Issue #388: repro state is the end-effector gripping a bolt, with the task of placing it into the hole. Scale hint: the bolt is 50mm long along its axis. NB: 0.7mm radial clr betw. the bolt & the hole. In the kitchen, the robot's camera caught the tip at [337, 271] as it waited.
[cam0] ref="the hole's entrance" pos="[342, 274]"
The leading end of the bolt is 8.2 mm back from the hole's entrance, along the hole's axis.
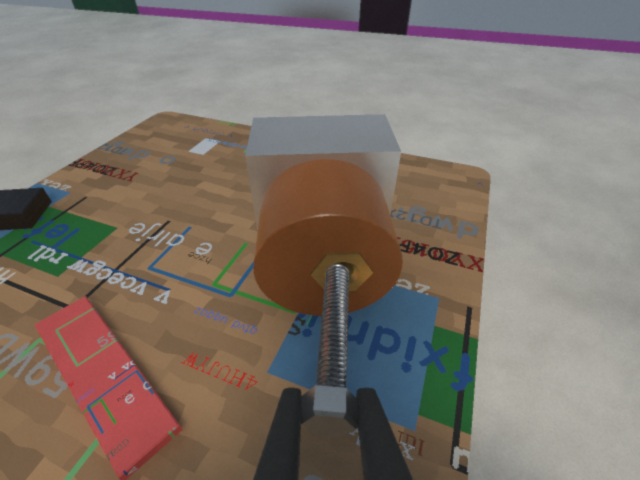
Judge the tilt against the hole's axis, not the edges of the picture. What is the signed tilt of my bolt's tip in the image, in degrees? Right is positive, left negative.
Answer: 7°
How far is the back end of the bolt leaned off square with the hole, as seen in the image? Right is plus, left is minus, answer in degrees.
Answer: -7°
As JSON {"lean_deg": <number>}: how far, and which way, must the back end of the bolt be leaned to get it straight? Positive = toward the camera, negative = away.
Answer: {"lean_deg": -3}
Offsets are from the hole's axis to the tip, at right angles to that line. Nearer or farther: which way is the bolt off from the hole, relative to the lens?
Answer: Nearer
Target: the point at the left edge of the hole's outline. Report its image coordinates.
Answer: [329, 275]
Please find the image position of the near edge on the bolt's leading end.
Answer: [336, 263]
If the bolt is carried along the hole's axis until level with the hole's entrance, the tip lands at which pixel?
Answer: [335, 254]
